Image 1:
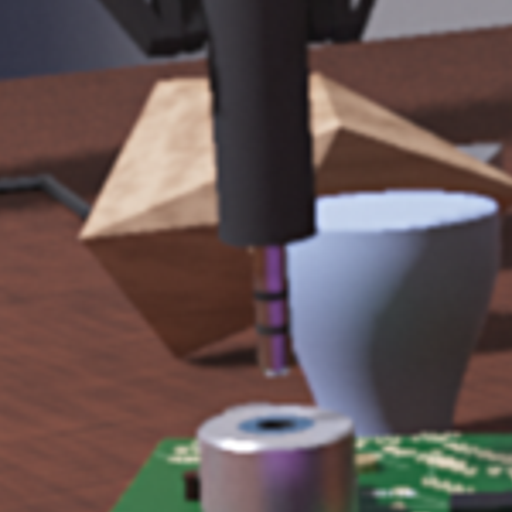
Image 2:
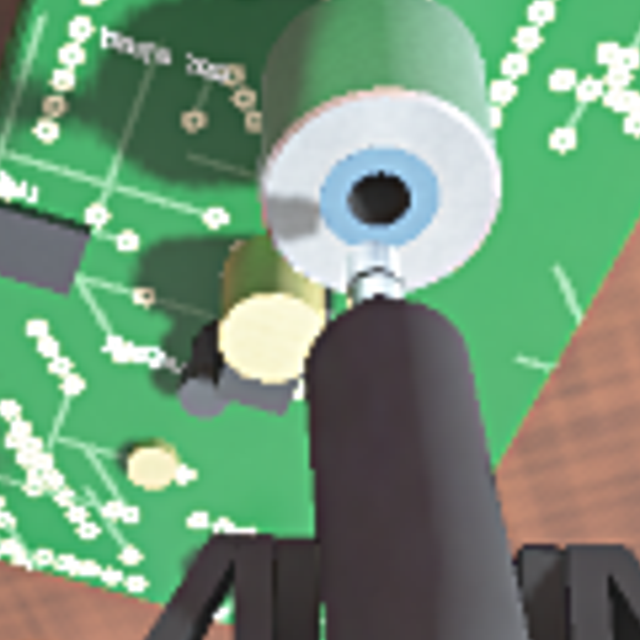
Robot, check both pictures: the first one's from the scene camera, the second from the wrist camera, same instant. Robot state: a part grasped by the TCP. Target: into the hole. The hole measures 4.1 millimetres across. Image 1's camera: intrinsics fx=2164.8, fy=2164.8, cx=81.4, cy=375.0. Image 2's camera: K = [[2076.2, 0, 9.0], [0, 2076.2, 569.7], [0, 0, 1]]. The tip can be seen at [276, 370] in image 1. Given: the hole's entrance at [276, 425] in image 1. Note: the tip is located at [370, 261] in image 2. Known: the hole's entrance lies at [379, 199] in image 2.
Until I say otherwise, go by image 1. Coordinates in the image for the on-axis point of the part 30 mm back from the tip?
[258, 72]
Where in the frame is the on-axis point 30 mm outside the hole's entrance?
[260, 123]
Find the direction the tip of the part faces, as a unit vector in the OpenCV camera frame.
[0.09, 0.95, 0.31]
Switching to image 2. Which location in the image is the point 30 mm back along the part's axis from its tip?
[408, 525]
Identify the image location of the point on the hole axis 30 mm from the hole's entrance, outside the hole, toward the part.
[398, 484]
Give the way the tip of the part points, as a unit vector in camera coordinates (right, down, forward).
[0.08, -0.58, 0.81]
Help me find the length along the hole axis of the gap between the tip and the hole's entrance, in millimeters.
5.1 mm
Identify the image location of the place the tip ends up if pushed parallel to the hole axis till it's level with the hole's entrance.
[368, 219]
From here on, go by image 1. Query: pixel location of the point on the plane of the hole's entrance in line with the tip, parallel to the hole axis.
[279, 420]
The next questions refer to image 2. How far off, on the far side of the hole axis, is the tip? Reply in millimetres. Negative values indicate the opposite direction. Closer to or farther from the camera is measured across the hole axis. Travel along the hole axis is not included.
1.4
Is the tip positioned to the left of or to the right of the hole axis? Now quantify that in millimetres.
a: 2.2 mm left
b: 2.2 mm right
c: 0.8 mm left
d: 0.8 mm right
c
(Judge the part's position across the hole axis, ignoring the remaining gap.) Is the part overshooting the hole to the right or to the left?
left
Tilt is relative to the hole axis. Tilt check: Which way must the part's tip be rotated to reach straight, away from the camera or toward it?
The tip must be rotated 5° toward the camera.
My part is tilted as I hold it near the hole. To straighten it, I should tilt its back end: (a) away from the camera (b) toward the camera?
a
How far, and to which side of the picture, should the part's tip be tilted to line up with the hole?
2° to the right
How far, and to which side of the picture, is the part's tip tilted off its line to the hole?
2° to the left
